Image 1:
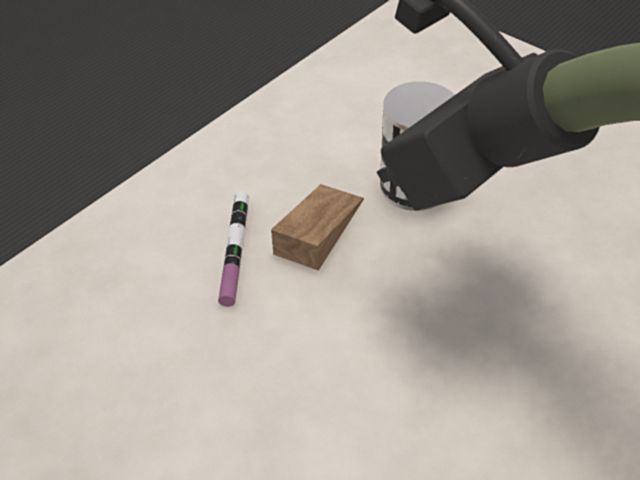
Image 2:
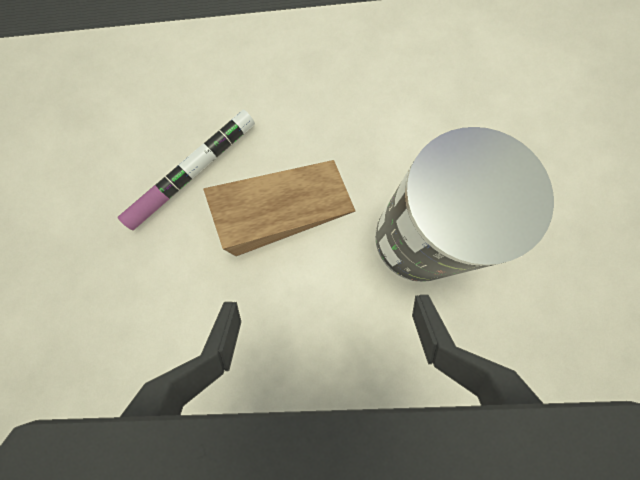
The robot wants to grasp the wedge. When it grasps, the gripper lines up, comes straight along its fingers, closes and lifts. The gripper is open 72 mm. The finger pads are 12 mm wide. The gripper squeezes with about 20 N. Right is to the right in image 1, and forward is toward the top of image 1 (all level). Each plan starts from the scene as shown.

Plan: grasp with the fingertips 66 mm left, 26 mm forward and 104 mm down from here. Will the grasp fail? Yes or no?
Yes

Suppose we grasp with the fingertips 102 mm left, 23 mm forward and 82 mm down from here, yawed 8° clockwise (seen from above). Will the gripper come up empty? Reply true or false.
true

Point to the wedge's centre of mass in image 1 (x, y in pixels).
(312, 227)
